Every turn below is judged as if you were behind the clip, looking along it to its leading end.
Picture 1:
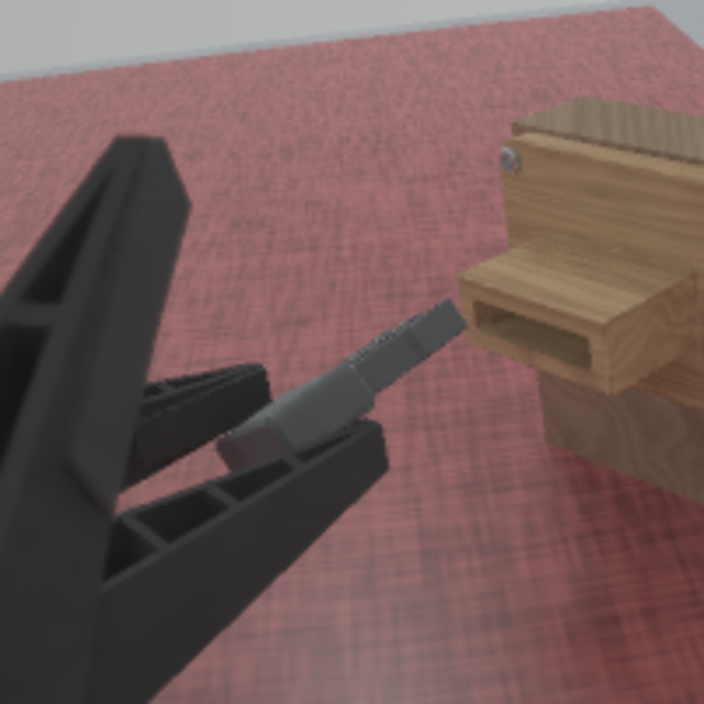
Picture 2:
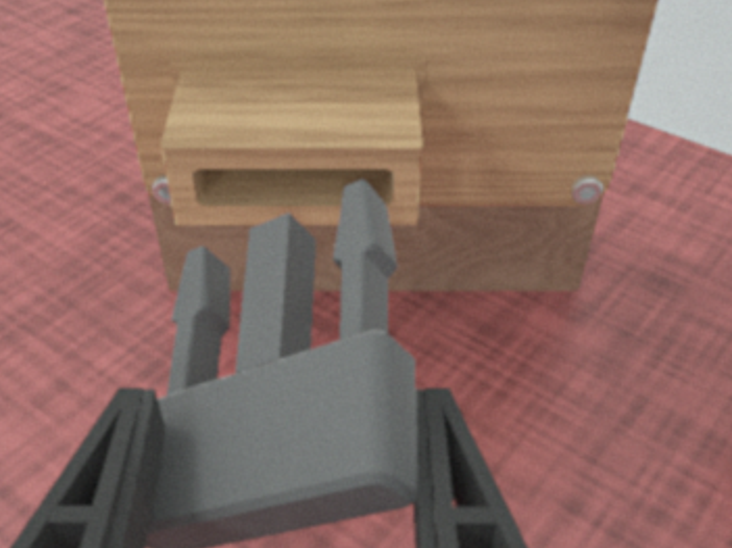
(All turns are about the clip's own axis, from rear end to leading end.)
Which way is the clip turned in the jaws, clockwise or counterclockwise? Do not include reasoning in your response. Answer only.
Counterclockwise
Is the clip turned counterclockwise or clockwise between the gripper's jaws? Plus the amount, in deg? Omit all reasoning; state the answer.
Counterclockwise, 31.0 degrees
